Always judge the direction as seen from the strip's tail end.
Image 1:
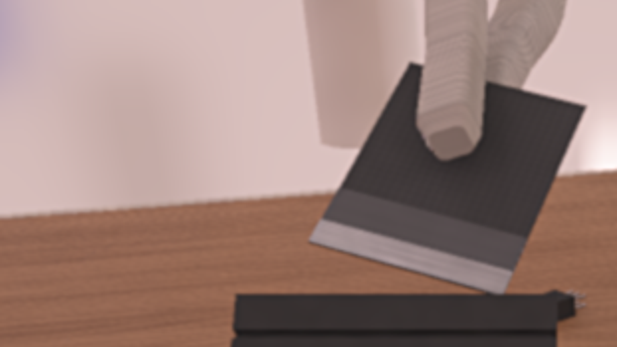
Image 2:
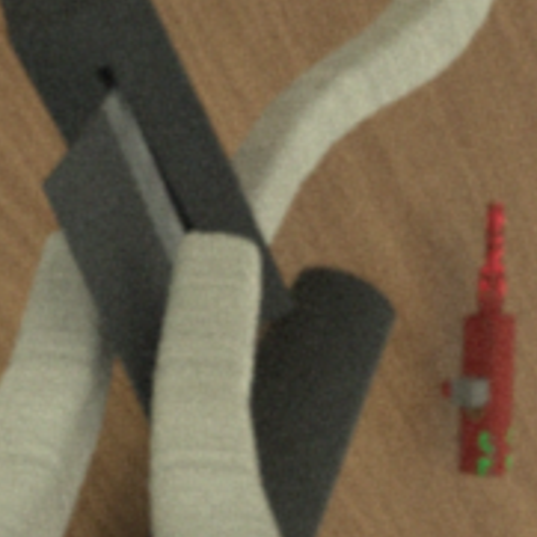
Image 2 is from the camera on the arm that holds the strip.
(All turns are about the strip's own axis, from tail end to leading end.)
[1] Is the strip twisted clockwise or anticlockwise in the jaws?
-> anticlockwise
